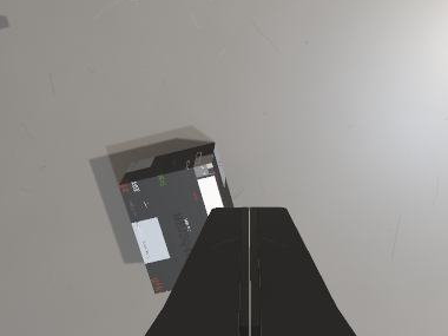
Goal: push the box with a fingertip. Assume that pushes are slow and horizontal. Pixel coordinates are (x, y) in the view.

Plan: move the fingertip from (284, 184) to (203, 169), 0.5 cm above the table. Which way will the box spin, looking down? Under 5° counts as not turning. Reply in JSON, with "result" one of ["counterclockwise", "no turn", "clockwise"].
{"result": "counterclockwise"}
